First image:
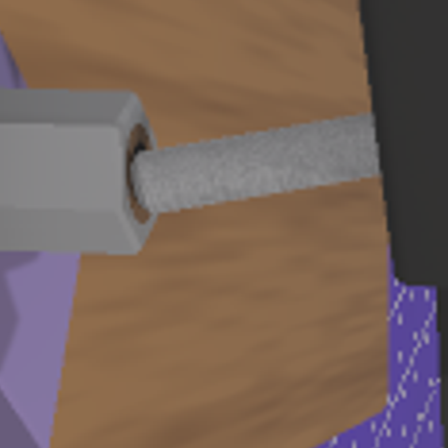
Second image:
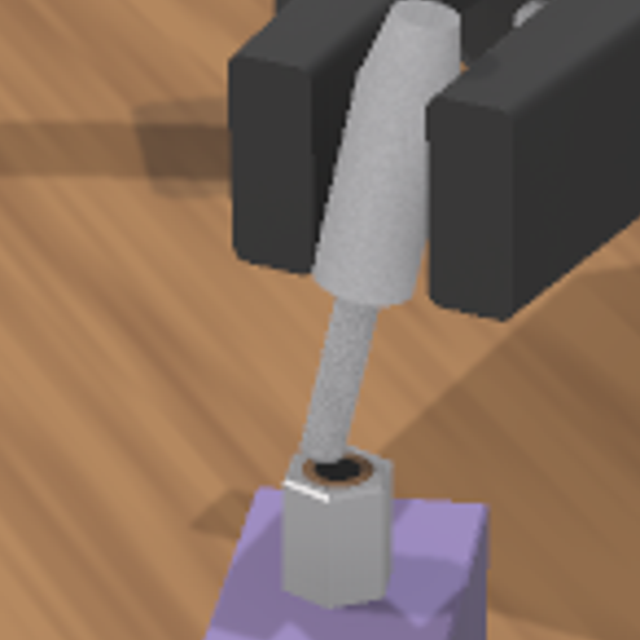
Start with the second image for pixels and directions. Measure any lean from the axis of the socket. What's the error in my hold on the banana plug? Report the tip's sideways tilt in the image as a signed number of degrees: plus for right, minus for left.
-12°

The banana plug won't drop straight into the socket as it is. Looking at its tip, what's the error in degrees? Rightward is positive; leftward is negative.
-12°

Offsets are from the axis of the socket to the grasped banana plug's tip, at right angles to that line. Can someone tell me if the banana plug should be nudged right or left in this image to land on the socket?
It should be nudged right.

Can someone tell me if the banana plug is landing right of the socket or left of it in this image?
It's landing left of it.

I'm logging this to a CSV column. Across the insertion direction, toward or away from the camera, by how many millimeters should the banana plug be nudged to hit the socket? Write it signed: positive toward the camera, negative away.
1.8
